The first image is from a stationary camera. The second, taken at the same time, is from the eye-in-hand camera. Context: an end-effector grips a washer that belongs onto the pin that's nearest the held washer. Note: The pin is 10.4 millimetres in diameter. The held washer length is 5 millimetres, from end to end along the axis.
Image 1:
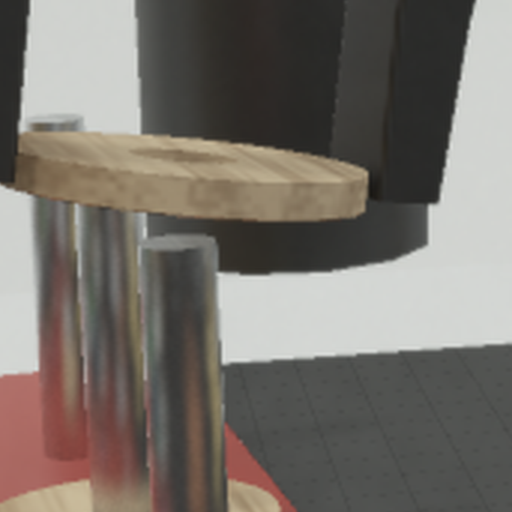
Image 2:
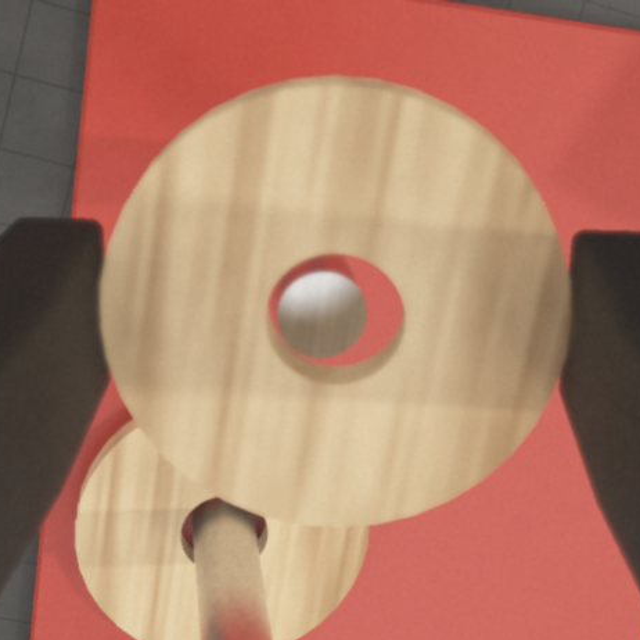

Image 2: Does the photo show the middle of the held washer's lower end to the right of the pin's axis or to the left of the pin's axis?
right
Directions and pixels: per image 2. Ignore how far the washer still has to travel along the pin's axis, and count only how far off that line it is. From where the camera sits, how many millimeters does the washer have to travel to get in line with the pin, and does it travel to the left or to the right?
1.9 mm, to the left
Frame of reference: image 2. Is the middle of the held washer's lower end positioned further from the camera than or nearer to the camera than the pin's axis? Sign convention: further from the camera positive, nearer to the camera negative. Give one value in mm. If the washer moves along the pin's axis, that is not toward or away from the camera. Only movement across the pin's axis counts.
-3.7
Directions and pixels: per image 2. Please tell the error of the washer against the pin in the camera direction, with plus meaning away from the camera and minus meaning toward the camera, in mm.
-3.7 mm
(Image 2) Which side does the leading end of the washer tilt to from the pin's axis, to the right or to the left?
right
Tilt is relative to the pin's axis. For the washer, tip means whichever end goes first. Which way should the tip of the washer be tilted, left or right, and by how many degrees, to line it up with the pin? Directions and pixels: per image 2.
Left, 8.3 degrees
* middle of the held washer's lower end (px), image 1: [180, 193]
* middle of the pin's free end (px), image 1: [176, 242]
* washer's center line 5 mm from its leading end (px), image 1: [184, 156]
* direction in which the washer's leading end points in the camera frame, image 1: [-0.11, 0.99, 0.09]
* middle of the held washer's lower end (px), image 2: [336, 303]
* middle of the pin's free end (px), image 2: [322, 316]
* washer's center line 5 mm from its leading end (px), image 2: [335, 320]
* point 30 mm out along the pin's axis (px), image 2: [362, 427]
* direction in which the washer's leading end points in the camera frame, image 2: [0.01, -0.37, 0.93]
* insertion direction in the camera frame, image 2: [-0.14, -0.36, 0.92]
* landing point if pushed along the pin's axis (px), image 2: [327, 281]
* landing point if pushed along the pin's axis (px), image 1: [183, 247]
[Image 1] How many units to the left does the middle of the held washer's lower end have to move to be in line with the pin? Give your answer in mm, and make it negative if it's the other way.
0.8
